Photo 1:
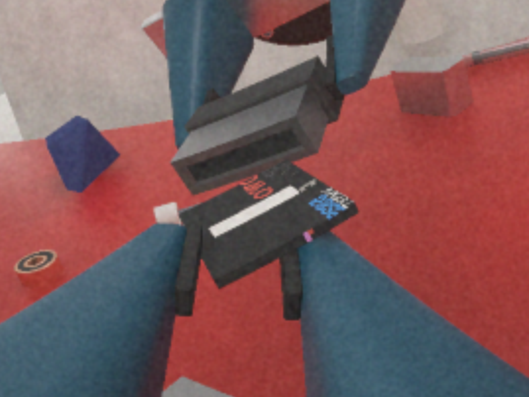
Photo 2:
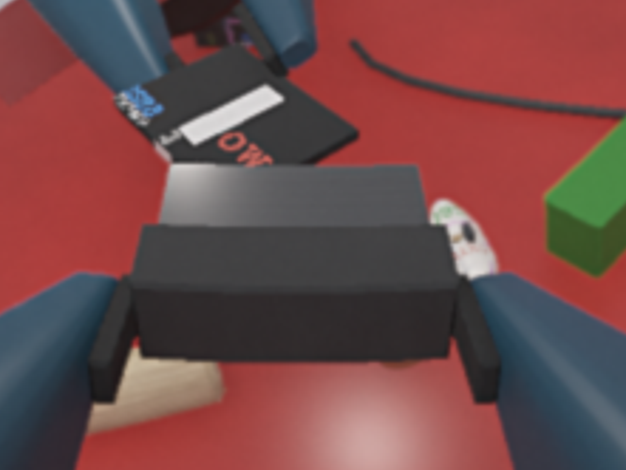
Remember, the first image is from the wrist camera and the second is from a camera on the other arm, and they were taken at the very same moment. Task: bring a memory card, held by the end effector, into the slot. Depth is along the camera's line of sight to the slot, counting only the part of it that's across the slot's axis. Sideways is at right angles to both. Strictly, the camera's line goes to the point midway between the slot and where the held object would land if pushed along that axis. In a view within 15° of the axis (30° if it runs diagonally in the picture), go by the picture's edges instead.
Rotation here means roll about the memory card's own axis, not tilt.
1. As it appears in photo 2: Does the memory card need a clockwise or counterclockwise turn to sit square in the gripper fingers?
Counterclockwise
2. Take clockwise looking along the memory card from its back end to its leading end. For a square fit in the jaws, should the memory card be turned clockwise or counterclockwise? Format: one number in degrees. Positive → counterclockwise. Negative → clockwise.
-26
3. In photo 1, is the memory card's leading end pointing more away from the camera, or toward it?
Away
